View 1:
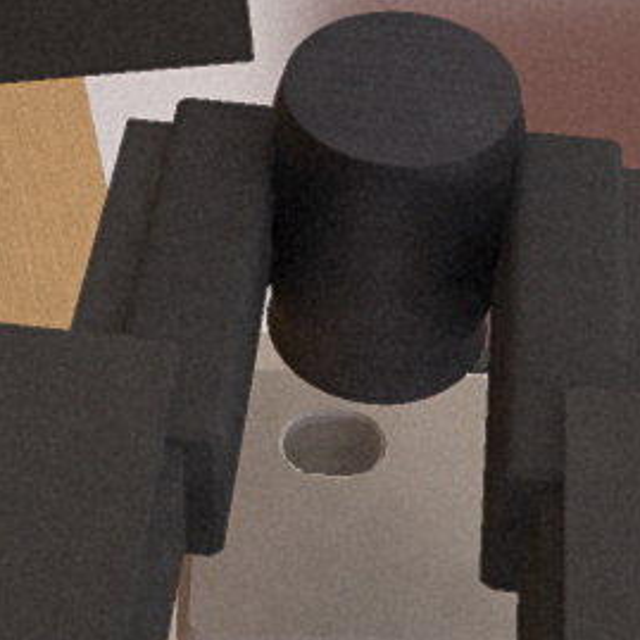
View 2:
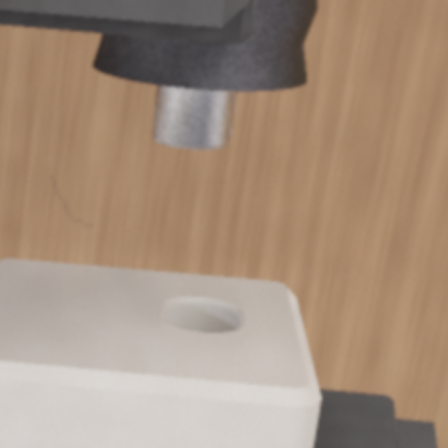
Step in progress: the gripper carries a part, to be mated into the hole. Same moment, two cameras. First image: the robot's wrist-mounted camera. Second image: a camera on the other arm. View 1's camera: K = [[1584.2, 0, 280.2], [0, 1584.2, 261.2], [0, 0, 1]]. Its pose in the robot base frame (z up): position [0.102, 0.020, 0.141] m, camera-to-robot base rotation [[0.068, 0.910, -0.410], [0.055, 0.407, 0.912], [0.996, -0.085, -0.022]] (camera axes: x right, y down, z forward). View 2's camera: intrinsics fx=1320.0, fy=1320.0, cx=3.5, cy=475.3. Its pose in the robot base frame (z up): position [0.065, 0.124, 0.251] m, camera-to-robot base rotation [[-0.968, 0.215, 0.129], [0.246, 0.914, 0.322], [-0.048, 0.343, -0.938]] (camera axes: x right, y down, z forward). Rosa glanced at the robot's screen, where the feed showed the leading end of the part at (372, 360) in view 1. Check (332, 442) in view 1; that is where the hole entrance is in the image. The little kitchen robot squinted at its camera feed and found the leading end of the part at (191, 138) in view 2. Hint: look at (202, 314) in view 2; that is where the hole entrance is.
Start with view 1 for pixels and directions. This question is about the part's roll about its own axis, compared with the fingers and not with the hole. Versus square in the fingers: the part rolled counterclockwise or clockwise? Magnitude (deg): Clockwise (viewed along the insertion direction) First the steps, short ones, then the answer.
Across its tip, its midline runs from (323, 354) to (421, 365)
Square in the fingers, that would run from (323, 354) to (421, 365)
So it's rolled about 0°
So: 0°
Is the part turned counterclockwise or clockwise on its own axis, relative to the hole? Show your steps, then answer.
Across its tip, its midline runs from (323, 354) to (421, 365)
Matched to the hole, that would run from (323, 358) to (421, 361)
So it's rolled about 6° clockwise
So: Clockwise
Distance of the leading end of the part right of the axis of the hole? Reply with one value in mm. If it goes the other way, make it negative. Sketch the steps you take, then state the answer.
Tip at (372, 360), hole at (332, 442)
Gap along the axis ≈ 14.9 mm
Pushed straight in, it lands at (360, 468)
Its miss has a component of 30.6 px right
Scale that way ≈ 11.68 px/mm
Offset = 30.6 / 11.68 = 2.6 mm
So: 2.6
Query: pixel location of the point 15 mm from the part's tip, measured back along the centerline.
(386, 229)
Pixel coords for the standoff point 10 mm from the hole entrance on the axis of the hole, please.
(338, 371)
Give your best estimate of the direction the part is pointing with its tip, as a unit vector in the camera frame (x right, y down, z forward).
[-0.02, 0.67, 0.74]
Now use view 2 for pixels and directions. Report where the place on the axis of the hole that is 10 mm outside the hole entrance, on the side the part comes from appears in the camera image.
(216, 196)
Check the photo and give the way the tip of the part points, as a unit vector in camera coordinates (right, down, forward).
[-0.05, 0.90, 0.43]
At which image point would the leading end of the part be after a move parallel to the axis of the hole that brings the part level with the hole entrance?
(170, 320)
